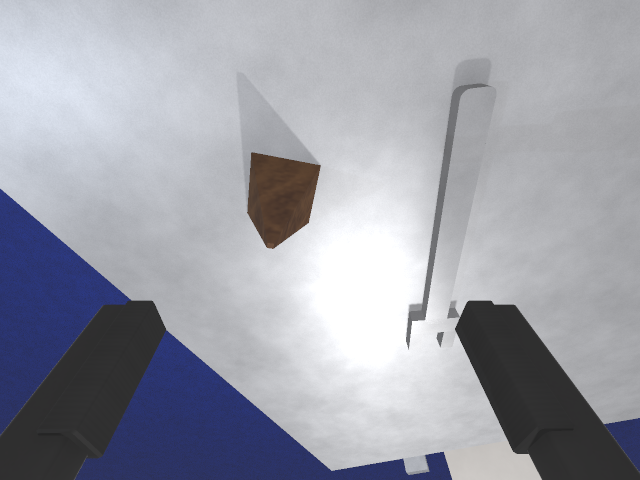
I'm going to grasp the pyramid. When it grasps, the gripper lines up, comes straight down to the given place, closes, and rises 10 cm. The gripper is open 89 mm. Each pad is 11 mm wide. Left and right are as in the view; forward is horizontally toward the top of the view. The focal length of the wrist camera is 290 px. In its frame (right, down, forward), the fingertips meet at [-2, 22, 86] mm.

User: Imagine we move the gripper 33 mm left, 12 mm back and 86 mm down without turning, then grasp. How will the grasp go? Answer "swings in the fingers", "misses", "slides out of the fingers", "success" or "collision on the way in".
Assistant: success

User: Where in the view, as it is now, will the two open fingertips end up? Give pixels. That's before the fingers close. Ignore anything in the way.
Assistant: [174, 209] and [333, 210]

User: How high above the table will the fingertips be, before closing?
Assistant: 43 mm

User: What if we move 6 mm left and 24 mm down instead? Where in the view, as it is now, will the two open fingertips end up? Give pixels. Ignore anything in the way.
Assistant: [171, 264] and [416, 264]

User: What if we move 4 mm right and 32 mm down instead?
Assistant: [208, 249] and [437, 250]

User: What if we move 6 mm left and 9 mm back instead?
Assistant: [151, 335] and [433, 334]

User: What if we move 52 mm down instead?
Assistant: [212, 222] and [412, 224]

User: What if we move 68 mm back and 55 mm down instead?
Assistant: [238, 319] and [390, 319]

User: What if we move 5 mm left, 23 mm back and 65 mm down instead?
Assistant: [219, 246] and [388, 247]
